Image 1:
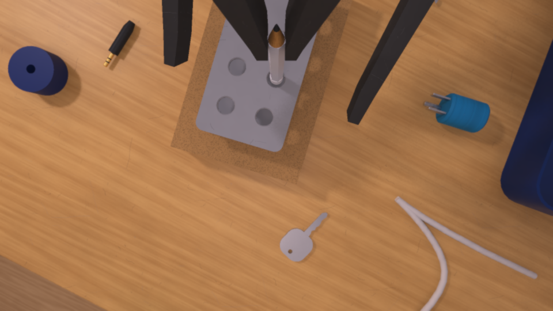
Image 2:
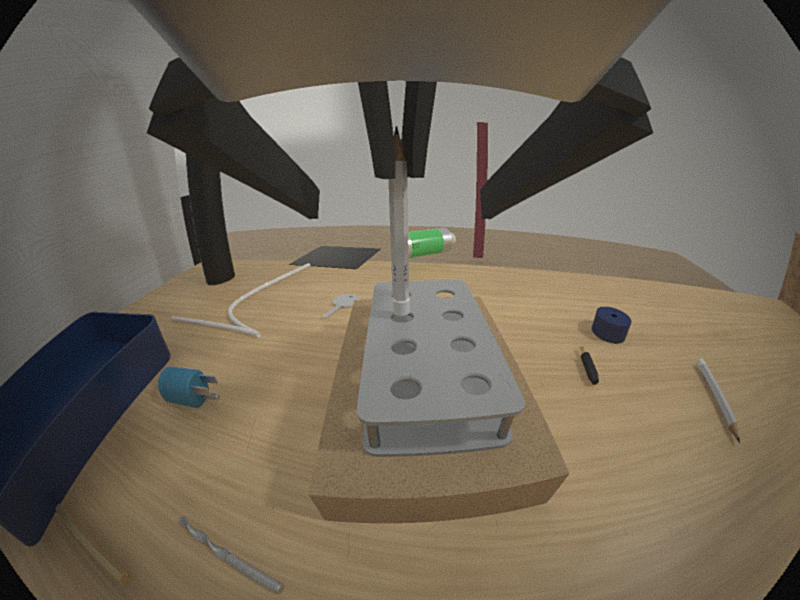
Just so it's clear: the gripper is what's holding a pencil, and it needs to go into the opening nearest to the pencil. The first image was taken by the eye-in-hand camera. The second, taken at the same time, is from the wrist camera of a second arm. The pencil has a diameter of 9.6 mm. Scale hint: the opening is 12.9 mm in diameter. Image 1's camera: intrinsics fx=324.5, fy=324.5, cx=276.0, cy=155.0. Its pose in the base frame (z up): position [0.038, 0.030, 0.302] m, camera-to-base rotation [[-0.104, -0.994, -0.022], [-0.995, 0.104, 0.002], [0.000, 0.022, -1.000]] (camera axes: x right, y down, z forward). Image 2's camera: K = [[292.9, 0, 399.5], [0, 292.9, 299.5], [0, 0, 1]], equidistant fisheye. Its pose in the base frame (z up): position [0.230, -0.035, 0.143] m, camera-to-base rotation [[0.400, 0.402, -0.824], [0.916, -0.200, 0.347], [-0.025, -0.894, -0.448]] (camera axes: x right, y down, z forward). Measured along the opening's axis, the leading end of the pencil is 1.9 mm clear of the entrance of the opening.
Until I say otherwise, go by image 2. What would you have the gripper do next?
It's lined up and straight, so guide it straight in.
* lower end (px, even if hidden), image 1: (276, 78)
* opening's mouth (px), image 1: (276, 78)
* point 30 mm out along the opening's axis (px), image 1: (276, 68)
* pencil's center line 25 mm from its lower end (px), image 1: (276, 70)
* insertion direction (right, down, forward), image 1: [0.00, -0.02, 1.00]
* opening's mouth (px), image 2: (402, 316)
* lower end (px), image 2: (401, 313)
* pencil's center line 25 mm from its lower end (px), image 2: (400, 274)
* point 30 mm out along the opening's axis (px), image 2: (401, 269)
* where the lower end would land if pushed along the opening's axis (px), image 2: (401, 316)
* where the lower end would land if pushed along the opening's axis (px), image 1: (276, 79)
